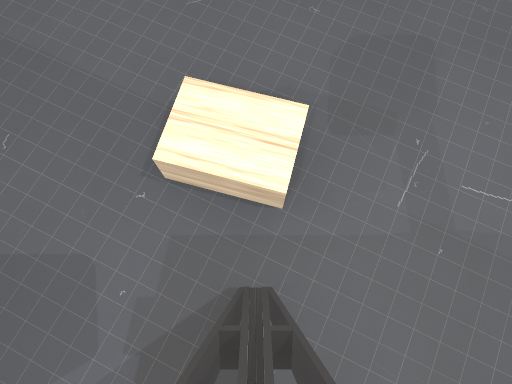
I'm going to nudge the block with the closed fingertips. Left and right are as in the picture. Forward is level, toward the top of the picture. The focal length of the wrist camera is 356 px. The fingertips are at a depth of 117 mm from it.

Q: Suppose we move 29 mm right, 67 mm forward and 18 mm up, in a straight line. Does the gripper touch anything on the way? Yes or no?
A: Yes

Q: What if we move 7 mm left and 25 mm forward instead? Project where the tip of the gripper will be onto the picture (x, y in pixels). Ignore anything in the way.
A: (235, 222)

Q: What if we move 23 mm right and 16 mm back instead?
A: (328, 351)
